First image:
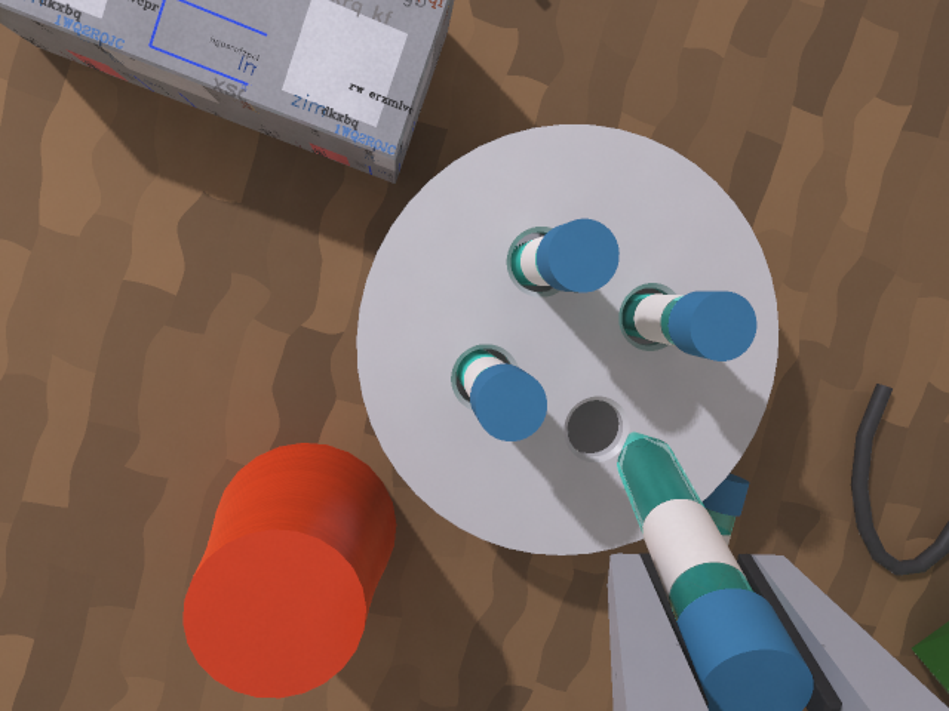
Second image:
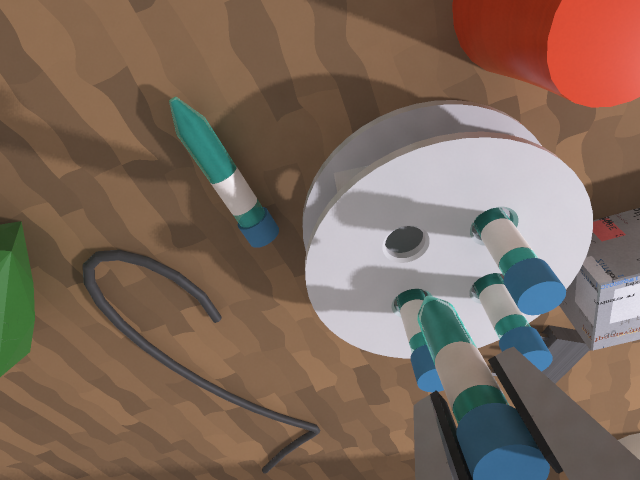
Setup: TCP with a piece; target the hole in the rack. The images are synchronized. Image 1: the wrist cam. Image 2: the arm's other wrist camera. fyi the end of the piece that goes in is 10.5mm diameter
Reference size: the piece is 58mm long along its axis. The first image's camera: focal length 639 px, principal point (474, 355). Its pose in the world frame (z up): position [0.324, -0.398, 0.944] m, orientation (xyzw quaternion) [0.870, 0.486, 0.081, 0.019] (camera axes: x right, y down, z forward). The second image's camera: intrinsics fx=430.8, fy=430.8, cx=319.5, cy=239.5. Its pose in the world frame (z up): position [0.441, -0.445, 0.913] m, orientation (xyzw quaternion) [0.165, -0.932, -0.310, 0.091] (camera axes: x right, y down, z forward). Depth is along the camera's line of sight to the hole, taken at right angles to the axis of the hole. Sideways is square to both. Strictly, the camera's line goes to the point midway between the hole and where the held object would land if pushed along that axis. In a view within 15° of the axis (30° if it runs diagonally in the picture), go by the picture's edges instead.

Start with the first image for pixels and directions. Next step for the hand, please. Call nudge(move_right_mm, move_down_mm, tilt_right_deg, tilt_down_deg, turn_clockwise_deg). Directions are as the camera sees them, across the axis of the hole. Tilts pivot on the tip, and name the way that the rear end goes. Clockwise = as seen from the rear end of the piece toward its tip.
nudge(-0.2, 3.5, 7, -15, 0)
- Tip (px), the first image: (633, 437)
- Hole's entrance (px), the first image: (596, 429)
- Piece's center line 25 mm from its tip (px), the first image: (670, 513)
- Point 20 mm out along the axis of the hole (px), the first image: (627, 452)
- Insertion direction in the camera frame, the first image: [-0.12, -0.11, 0.99]
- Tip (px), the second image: (428, 299)
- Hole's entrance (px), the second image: (406, 244)
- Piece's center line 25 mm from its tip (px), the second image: (453, 351)
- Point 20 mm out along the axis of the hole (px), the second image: (421, 286)
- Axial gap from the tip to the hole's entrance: 22 mm
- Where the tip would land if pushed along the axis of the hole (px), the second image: (410, 251)
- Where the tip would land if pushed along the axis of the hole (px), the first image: (598, 414)
